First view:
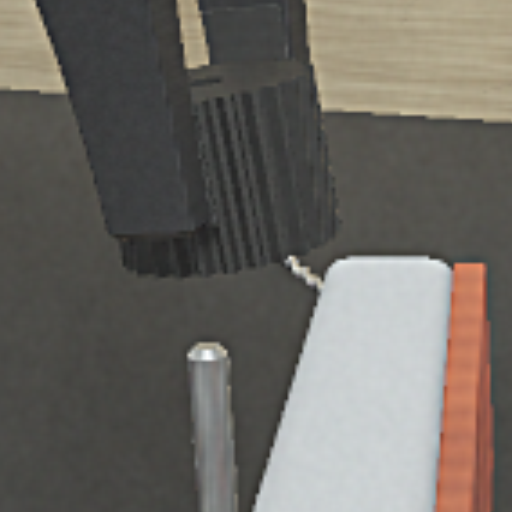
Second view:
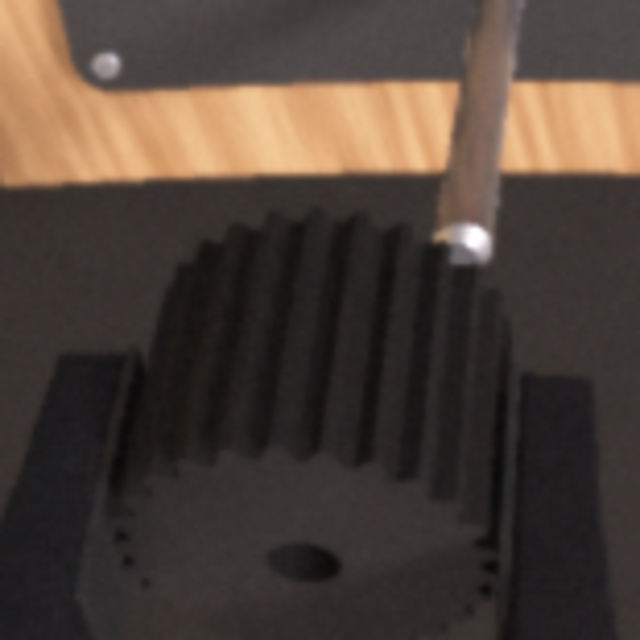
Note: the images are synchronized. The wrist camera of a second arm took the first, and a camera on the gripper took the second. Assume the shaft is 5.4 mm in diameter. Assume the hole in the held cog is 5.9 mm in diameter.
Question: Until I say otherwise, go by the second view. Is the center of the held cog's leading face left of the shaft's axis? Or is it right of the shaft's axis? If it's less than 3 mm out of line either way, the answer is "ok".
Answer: left
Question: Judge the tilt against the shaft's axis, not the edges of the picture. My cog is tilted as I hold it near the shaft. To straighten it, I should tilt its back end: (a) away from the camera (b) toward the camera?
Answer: b
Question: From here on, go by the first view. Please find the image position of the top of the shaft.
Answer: (206, 345)
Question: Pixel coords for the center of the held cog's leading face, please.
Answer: (233, 244)
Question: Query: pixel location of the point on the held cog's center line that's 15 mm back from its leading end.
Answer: (212, 139)
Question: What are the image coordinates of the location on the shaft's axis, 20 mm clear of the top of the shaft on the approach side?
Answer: (196, 203)
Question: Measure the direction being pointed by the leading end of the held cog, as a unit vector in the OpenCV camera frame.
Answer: [0.12, 0.93, 0.34]
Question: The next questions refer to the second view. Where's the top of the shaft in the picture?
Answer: (460, 255)
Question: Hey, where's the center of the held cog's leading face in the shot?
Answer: (336, 332)
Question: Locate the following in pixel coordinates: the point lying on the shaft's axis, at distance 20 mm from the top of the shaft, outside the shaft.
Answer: (440, 413)
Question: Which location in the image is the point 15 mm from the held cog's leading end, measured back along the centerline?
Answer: (315, 478)
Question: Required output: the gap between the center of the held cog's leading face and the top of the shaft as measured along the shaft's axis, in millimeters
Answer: 11.5
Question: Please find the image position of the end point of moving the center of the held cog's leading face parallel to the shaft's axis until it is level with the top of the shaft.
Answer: (354, 247)
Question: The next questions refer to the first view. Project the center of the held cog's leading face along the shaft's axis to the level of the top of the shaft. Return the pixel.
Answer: (238, 323)
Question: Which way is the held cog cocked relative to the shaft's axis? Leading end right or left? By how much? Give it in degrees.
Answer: 6.9° right
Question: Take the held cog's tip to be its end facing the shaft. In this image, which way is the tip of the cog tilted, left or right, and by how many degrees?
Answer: Right, 6.9 degrees
